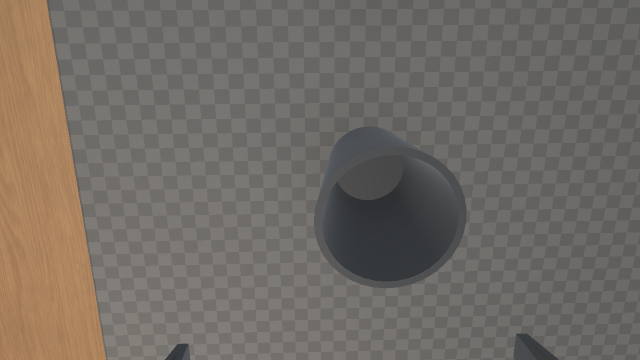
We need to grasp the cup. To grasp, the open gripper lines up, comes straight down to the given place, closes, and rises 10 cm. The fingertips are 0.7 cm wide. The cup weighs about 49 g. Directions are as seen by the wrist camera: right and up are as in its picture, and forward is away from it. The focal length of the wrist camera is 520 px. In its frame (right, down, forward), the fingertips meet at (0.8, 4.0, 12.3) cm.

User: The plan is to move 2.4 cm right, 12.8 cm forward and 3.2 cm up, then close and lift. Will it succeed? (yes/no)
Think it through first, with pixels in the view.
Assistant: Open fingertips: (306, 199) and (465, 195)
Their height above the table: 5.6 cm
Way in: clear.
The fingers overlap it by 2.5 cm from their tips.
Width at the pads: 6.5 cm
Once gripped, the pads press on it head-on.
Weight: about 49 g
Center of mass: (377, 188), 0.2 cm horizontally from the middle of where it's gripped
The pads can hold that.
Answer: yes
